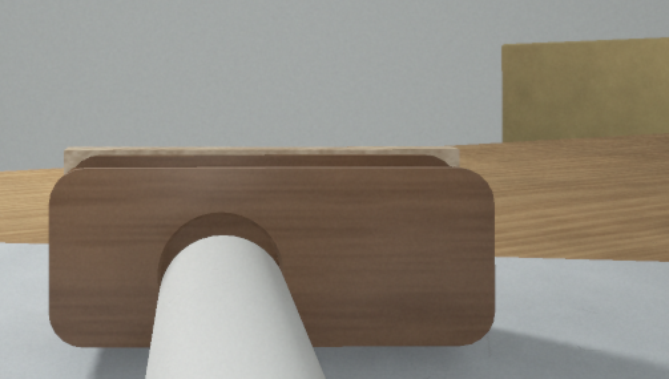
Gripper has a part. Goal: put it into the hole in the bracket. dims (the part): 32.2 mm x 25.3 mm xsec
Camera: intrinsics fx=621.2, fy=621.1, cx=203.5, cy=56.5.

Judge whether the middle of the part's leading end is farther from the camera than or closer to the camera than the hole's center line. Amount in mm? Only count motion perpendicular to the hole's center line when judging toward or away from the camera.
0.1 mm closer
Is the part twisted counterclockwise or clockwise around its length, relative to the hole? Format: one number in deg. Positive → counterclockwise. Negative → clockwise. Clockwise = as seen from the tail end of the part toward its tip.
0
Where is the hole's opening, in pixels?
(220, 275)
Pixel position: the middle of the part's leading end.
(223, 300)
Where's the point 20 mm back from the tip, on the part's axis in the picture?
(227, 334)
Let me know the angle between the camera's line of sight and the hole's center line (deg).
19
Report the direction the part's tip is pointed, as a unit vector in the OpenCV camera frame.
[-0.01, 0.01, 1.00]
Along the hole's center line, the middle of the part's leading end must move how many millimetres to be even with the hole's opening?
18.0 mm
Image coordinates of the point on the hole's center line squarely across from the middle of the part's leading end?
(223, 300)
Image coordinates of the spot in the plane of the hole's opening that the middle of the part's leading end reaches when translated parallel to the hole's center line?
(220, 275)
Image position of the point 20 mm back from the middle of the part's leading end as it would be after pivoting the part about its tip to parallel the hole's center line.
(226, 334)
